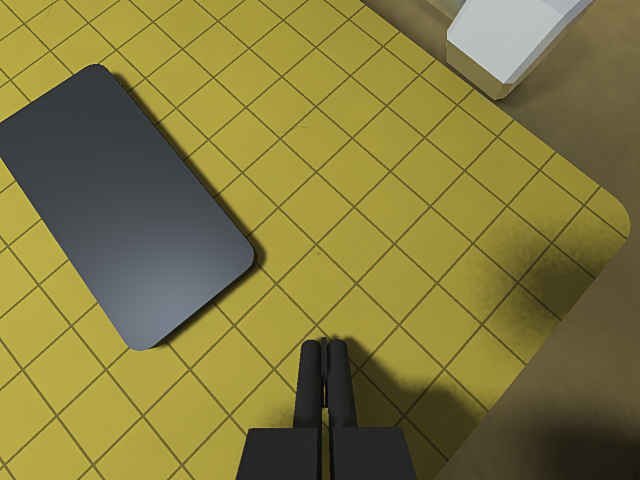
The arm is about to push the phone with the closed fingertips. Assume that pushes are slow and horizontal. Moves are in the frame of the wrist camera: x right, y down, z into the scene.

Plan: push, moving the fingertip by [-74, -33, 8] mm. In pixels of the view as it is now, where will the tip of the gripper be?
[163, 276]

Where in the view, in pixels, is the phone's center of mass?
[121, 195]

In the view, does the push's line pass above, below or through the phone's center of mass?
Below it

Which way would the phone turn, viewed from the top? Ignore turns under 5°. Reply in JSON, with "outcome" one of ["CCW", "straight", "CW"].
{"outcome": "CW"}
